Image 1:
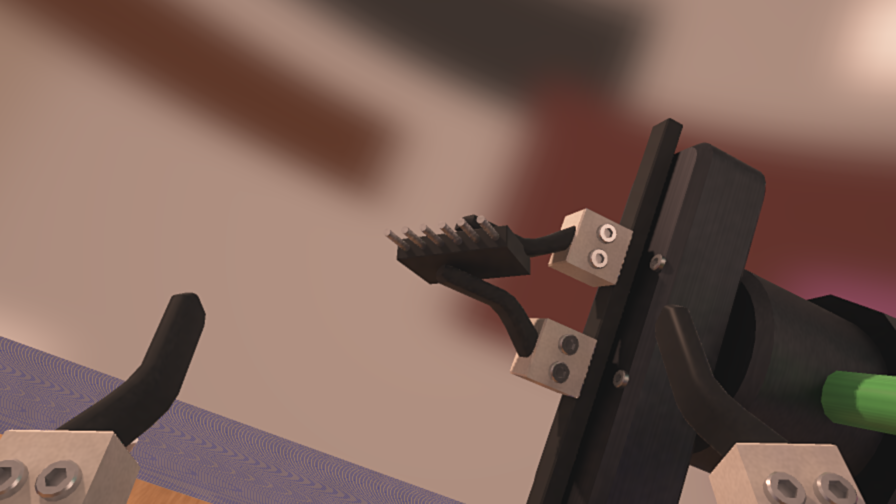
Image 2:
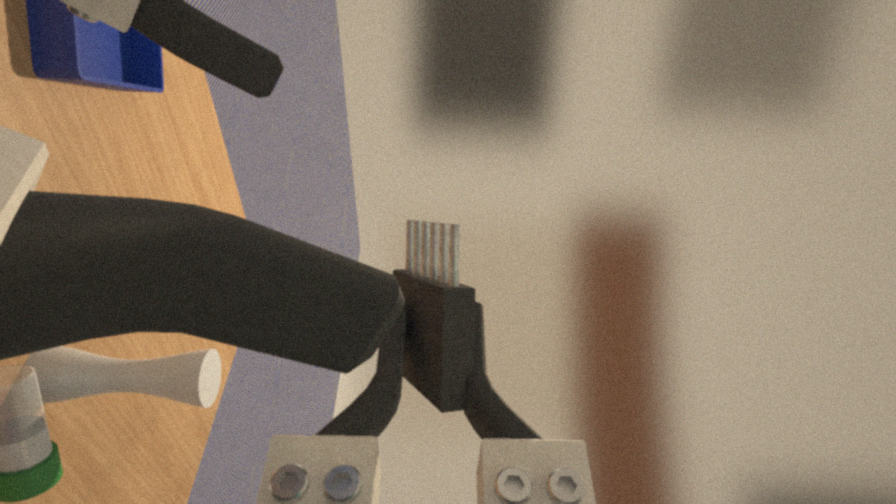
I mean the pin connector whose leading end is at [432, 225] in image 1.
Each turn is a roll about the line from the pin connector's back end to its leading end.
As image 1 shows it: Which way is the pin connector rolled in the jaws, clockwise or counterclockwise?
counterclockwise

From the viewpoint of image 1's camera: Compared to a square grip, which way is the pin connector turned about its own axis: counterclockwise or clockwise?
counterclockwise

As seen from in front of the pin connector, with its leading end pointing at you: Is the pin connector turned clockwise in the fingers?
no

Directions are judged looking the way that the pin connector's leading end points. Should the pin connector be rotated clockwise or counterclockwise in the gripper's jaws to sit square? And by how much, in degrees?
counterclockwise, 21°
